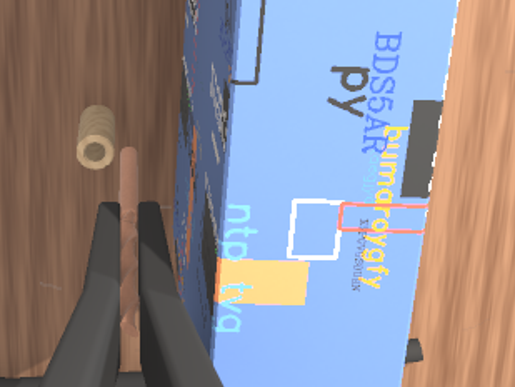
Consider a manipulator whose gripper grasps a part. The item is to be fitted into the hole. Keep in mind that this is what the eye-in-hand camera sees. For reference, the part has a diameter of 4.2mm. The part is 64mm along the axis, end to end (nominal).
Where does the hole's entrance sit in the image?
(95, 153)

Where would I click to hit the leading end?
(128, 153)

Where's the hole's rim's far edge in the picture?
(95, 162)

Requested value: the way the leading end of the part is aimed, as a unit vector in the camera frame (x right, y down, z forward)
[0.00, -0.32, 0.95]

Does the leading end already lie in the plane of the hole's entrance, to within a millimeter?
Yes

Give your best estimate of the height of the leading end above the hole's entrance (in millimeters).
0.2

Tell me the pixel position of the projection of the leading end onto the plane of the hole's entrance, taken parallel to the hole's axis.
(128, 153)

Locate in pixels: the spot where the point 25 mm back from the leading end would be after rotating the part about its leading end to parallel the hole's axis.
(129, 205)

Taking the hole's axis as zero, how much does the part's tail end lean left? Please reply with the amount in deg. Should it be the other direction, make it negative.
0

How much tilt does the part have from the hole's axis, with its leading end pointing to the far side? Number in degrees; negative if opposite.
-2

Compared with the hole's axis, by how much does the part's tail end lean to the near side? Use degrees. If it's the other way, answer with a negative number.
-2
